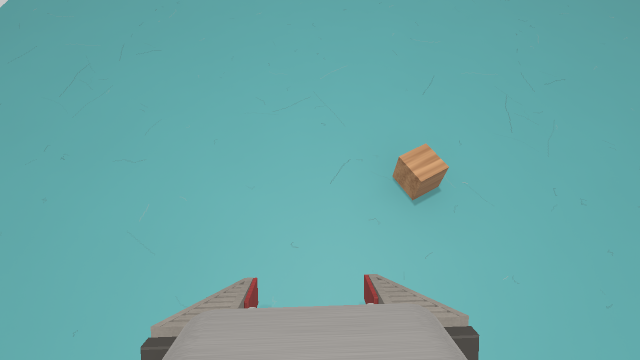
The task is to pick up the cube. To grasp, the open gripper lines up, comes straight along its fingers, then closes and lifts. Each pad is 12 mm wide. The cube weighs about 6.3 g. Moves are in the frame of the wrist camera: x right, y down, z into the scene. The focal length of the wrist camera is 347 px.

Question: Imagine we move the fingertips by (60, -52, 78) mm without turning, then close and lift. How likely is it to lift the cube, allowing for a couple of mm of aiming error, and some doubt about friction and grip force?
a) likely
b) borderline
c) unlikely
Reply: b

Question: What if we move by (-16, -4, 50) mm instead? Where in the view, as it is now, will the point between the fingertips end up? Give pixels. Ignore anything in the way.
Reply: (286, 254)
